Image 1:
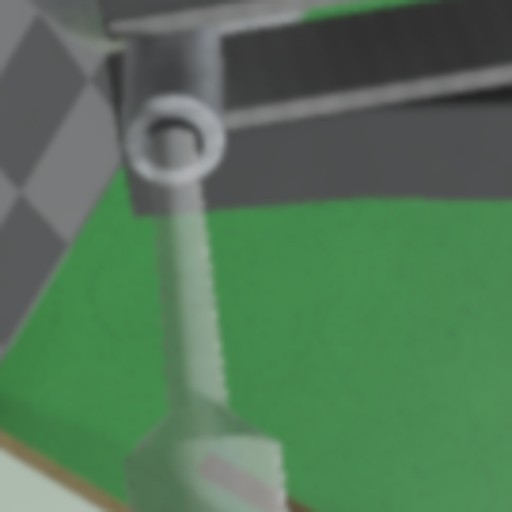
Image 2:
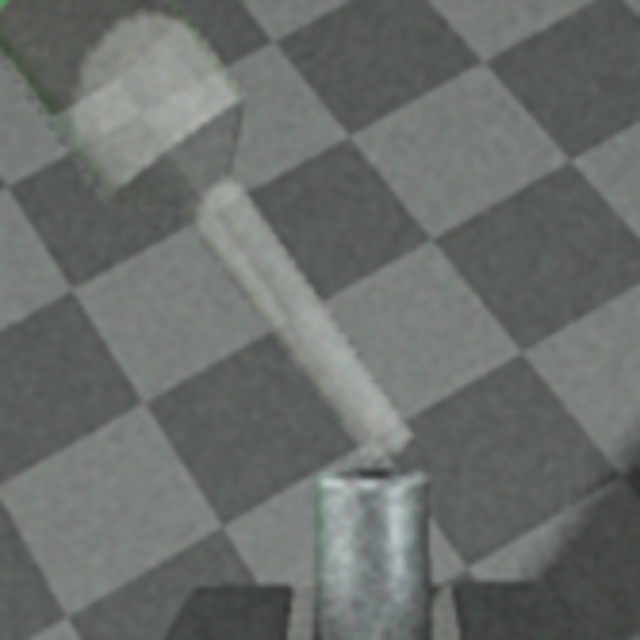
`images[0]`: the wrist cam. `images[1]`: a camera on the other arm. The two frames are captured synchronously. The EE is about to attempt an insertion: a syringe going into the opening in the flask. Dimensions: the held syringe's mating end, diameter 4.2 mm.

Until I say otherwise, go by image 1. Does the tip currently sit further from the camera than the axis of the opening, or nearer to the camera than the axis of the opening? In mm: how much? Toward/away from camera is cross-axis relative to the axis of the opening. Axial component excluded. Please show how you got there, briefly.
Image 1: tip at (171, 138), opening at (172, 143)
Image 2: tip at (393, 450), opening at (370, 474)
Let g be the gap along the axis, d the offset away from image 1's camera, and s the offset to the right in image 1
s ≈ -0.1 mm
In image 1 it looks -0.4 mm out along the axis: 0.56 g + 0.83 d = -0.4
In image 2 it looks 1.5 mm out along the axis: 0.99 g + 0.02 d - 0.14 s = 1.5
Solving: g = 1.5 mm, d = -1.5 mm
Answer: Nearer, 1.5 mm
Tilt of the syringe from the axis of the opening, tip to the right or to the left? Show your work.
Tip at (171, 138)
20 mm back along its center line: (197, 409)
If it were straight, that would be at (170, 317)
The difference has a component of 27.9 px to the right
At about 14.78 px/mm, that's 27.9 / 14.78 = 1.9 mm
Its back end leans asin(1.9 / 20) = 5° that way, so its tip points to the left
Answer: Left
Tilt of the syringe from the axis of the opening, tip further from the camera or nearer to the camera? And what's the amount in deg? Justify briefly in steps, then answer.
If it were straight, the syringe would be seen about 34° from end-on
It's seen about 68° from end-on
Its back end leans 68 - 34 = 34° further from the camera, so its tip points nearer to the camera
Answer: Nearer, 34 deg
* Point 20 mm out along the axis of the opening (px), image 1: (172, 320)
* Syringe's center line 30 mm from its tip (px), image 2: (109, 60)
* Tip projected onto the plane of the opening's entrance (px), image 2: (393, 473)
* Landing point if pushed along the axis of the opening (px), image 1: (171, 126)
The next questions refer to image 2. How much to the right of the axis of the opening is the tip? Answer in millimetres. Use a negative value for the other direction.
1.5
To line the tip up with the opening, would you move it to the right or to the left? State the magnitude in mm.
Left, 1.5 mm
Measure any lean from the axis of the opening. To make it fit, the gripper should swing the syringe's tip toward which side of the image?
Left
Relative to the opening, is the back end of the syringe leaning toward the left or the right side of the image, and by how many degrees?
Toward the left side, 35 degrees
